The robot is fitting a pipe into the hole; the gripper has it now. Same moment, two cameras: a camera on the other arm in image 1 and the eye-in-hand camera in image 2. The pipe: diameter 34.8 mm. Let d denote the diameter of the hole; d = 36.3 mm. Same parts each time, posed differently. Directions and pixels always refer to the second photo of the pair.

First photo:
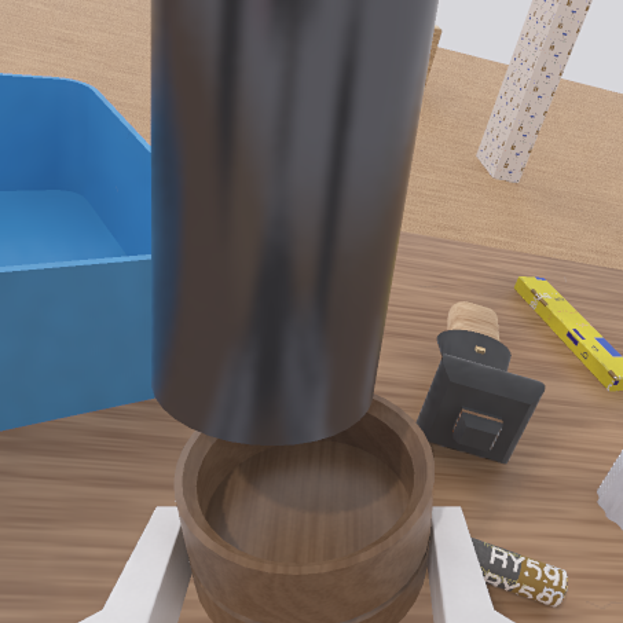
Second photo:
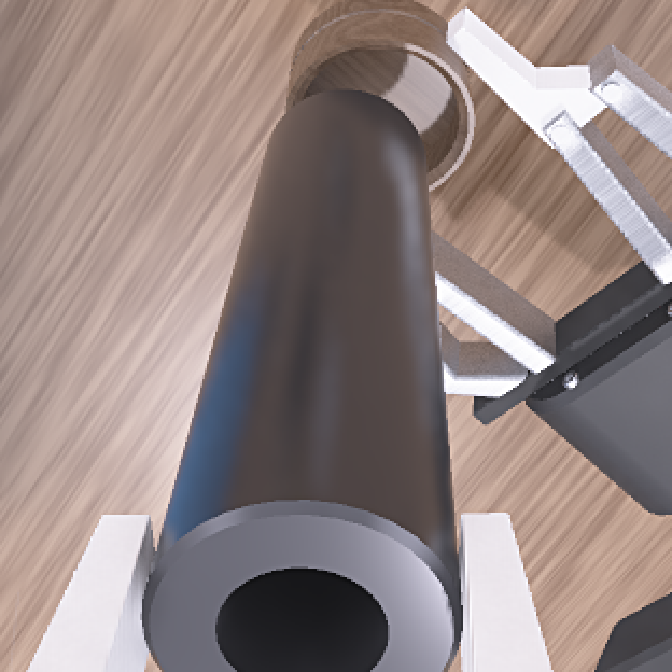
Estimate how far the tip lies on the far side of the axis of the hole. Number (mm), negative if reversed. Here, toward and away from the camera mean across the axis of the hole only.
+1.6

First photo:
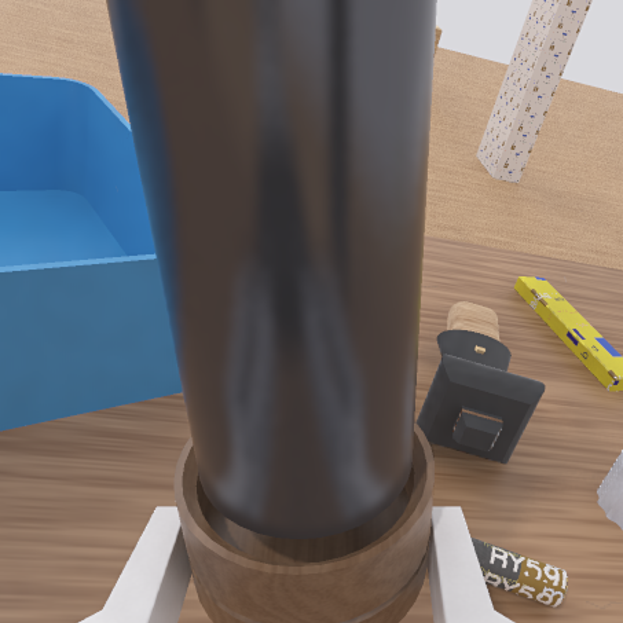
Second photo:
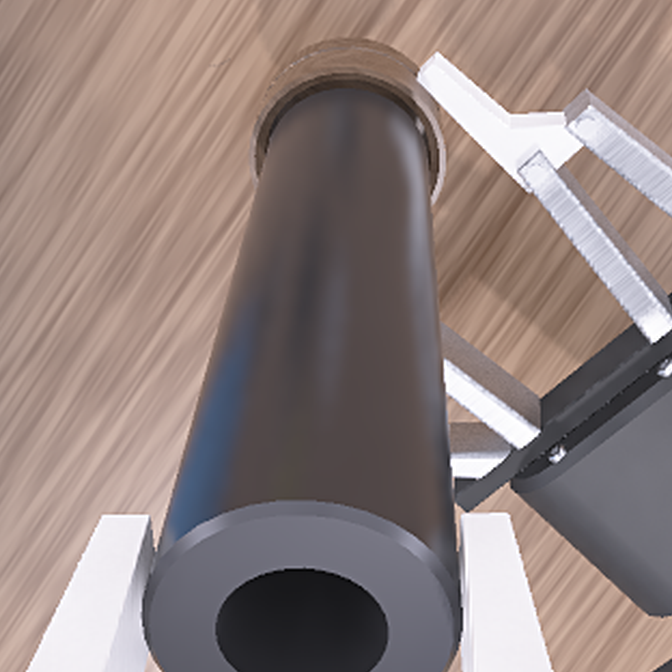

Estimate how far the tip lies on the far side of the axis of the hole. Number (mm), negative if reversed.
-0.2
